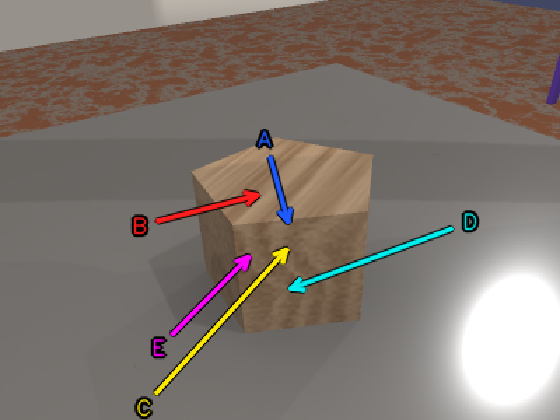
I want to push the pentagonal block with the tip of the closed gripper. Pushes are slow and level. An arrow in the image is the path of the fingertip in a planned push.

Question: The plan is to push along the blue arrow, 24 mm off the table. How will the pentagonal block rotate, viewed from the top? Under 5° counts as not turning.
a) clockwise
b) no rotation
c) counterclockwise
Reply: b

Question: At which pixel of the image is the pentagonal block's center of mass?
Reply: [289, 230]
